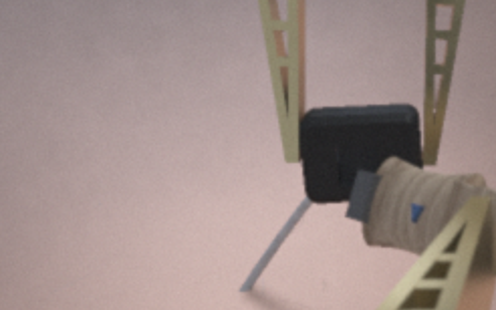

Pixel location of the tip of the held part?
[372, 198]
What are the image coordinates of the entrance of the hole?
[358, 166]
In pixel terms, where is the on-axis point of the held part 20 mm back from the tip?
[415, 210]
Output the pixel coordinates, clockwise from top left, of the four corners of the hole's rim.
[335, 148], [377, 146], [381, 184], [339, 187]
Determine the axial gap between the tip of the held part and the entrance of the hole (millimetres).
49.8 mm
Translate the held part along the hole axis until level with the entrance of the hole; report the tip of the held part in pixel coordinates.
[377, 149]
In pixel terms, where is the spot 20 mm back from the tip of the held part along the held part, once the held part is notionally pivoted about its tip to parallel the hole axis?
[368, 225]
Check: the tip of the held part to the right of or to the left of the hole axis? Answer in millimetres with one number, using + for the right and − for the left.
+5.8
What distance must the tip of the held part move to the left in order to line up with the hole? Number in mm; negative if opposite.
+5.8
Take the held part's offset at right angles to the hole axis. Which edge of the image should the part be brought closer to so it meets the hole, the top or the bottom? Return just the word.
bottom
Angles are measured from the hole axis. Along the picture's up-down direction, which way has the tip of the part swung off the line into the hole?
Downward
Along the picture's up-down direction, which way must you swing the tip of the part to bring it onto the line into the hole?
Upward
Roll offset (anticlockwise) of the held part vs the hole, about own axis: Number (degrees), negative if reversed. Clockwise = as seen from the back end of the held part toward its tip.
-24
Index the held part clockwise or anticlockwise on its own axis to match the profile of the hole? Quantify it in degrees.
anticlockwise, 24°
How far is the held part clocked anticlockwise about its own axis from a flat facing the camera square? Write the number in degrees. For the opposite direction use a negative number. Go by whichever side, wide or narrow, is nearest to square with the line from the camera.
0
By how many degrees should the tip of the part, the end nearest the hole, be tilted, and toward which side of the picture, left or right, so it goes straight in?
30° to the right
